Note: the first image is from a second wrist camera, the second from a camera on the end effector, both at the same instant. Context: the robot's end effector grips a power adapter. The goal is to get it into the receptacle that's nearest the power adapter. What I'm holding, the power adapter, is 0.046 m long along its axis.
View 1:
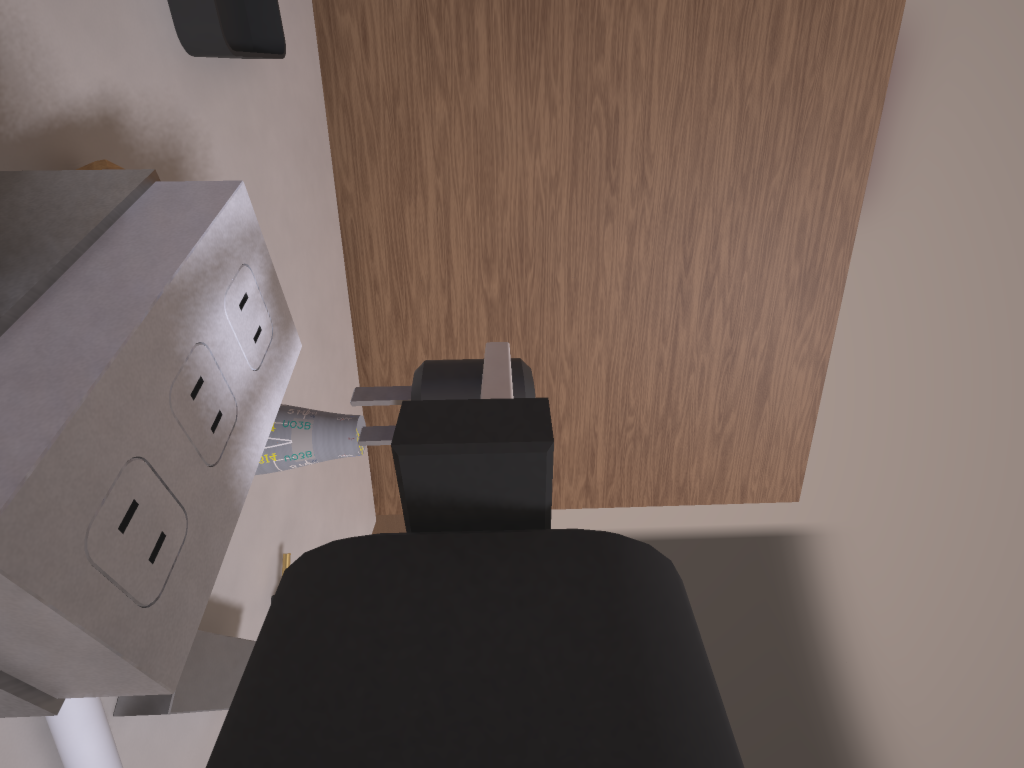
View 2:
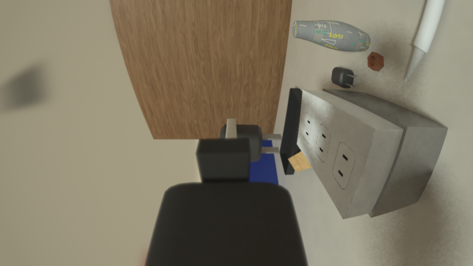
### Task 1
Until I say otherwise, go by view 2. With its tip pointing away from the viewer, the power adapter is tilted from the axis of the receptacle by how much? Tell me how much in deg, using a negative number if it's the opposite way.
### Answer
-1
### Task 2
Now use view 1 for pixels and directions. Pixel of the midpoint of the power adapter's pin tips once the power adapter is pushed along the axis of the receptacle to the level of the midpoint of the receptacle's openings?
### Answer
(204, 420)
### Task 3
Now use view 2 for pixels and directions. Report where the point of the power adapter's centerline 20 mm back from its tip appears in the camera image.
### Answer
(254, 143)
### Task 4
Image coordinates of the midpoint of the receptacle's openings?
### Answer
(322, 143)
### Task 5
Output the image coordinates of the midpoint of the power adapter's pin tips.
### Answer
(280, 143)
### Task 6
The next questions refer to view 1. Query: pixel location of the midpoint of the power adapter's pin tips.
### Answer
(356, 416)
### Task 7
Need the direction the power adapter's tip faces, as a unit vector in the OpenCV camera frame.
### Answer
[-1.00, 0.03, -0.06]
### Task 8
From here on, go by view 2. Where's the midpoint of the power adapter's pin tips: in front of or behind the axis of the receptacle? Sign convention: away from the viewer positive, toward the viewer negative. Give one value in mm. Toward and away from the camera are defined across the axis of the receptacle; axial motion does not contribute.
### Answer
-4.2
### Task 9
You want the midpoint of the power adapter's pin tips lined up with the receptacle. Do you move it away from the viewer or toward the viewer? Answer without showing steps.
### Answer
Away
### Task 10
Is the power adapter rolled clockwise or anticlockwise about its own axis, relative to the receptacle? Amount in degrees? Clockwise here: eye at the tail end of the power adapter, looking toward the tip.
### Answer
Clockwise, 11 degrees
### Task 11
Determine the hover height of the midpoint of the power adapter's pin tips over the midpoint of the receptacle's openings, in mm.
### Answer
38.6 mm
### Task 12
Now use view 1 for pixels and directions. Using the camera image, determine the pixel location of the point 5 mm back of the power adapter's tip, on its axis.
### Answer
(375, 416)
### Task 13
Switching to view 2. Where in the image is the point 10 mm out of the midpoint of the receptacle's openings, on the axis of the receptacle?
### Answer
(311, 143)
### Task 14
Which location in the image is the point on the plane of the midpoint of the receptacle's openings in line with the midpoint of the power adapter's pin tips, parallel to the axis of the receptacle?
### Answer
(324, 143)
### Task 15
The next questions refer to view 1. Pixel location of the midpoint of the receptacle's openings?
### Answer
(207, 405)
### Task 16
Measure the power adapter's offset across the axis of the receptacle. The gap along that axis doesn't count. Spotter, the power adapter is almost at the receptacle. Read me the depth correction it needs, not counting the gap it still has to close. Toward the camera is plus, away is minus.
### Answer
-1.4 mm
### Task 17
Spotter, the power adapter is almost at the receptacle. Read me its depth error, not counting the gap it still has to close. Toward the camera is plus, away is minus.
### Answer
+1.4 mm
